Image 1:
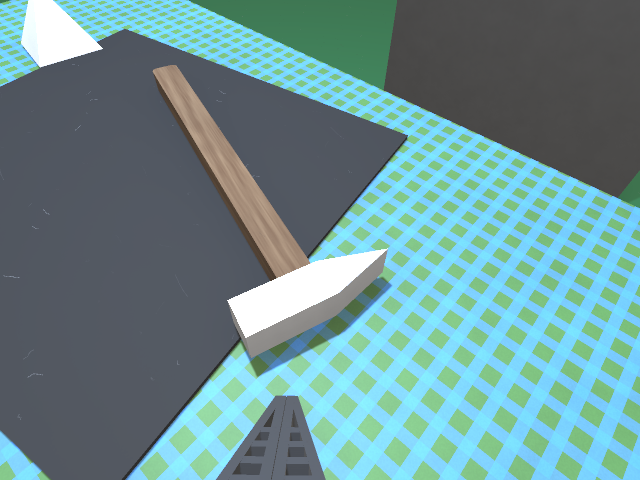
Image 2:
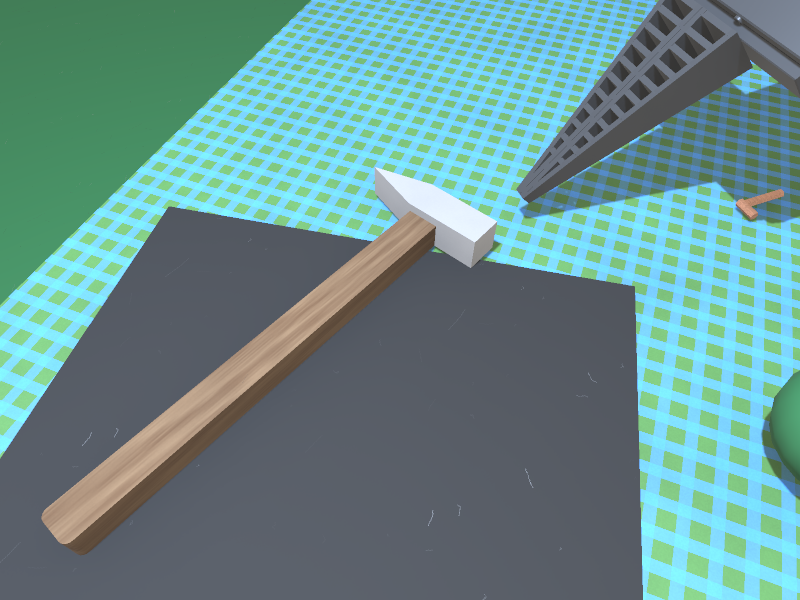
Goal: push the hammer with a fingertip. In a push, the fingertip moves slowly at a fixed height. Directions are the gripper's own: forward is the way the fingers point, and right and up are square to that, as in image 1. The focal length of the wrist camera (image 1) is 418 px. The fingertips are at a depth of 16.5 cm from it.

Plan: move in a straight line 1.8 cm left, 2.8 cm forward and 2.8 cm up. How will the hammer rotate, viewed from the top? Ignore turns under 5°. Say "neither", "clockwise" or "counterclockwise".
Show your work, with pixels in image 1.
The push goes from (286, 404) to (252, 315).
In image 1, it goes mostly up.
The center of mass is at (285, 271). Projected to the push's height, it's at (285, 264).
The push's line passes left of the center of mass.
Pushing up, left of the center of mass, turns it clockwise.
Answer: clockwise

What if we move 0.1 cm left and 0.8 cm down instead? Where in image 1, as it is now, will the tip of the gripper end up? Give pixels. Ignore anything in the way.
(284, 422)
